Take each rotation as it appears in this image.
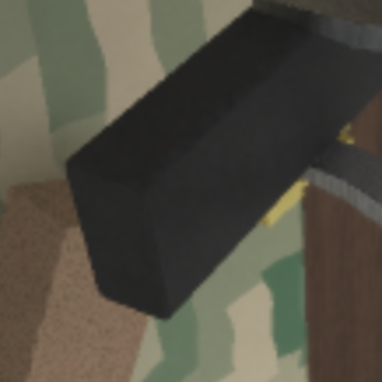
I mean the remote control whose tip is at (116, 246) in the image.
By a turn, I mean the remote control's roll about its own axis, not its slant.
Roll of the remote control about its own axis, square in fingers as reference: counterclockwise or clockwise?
Counterclockwise
